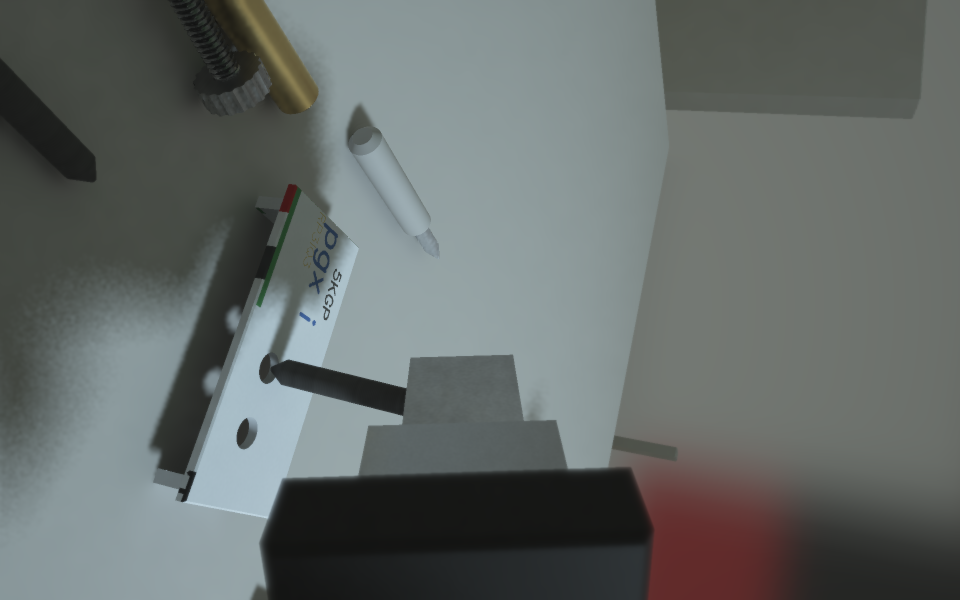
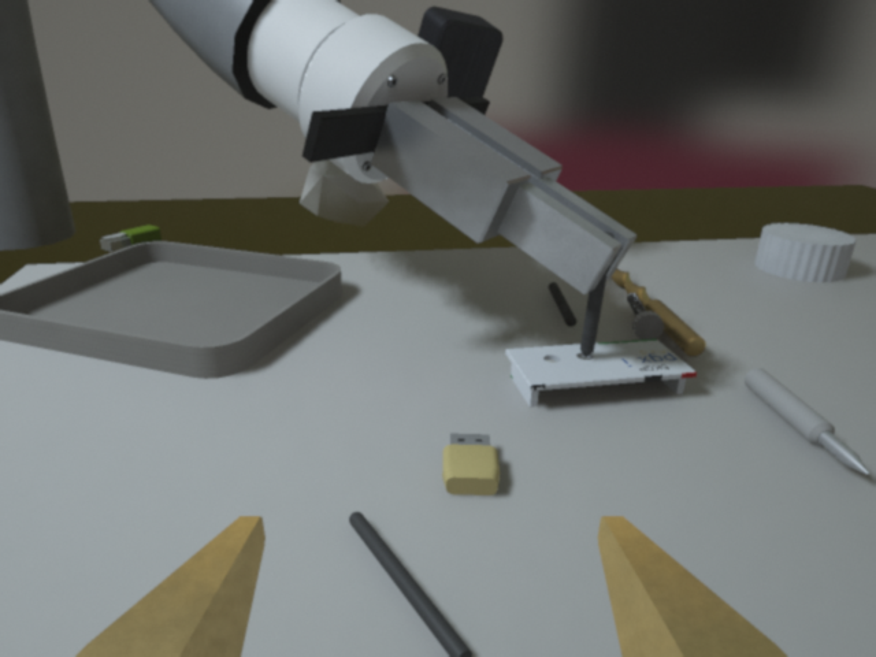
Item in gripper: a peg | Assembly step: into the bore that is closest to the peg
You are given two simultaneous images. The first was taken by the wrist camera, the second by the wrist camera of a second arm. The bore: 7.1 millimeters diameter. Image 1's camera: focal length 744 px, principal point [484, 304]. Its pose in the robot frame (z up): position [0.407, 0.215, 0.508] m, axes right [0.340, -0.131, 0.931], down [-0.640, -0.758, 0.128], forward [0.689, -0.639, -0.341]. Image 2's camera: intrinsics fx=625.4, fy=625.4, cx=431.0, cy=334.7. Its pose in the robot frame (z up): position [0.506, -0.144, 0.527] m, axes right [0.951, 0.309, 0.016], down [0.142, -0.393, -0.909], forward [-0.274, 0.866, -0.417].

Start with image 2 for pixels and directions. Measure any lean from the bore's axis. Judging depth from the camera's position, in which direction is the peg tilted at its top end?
Toward the camera's position
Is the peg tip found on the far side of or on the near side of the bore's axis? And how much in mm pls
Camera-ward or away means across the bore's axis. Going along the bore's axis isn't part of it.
0.6 mm to the near side
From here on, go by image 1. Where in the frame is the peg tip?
[271, 368]
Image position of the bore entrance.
[269, 368]
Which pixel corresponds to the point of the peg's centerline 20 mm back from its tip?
[352, 389]
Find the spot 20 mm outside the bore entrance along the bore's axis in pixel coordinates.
[346, 382]
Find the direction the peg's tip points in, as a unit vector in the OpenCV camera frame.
[-0.95, -0.20, 0.24]
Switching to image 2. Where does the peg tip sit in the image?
[585, 356]
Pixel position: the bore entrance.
[584, 356]
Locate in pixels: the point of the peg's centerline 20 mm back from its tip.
[592, 315]
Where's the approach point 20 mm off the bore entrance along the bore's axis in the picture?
[590, 313]
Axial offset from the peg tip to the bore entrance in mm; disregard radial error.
0.2 mm
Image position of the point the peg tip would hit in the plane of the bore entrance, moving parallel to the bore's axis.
[585, 356]
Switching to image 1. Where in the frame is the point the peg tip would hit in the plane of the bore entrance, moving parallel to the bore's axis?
[271, 368]
